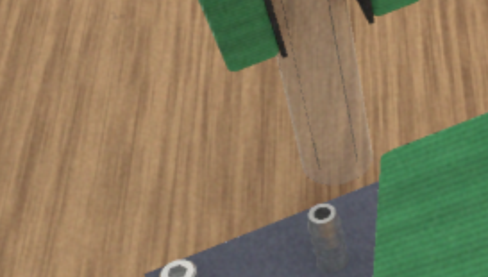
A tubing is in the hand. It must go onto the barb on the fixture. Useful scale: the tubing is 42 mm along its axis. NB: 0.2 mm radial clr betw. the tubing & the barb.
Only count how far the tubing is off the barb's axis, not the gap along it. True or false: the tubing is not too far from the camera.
True
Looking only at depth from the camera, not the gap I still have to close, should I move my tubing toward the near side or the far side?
Toward the far side.
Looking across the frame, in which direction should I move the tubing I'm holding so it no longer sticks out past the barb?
To the left.
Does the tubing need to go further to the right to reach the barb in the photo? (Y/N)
N
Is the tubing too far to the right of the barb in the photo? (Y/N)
Y
